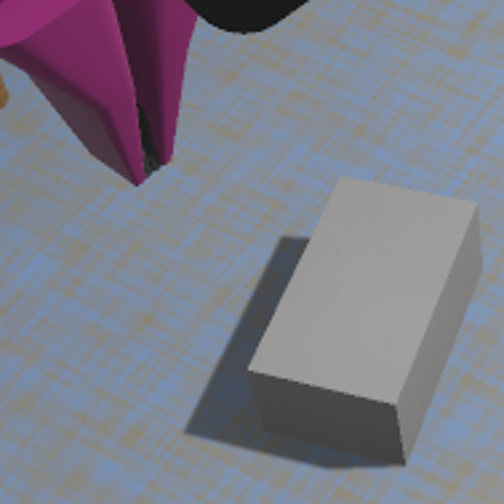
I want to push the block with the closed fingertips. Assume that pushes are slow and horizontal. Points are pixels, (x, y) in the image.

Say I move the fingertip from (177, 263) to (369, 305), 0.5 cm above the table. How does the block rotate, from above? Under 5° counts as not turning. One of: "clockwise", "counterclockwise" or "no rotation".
clockwise
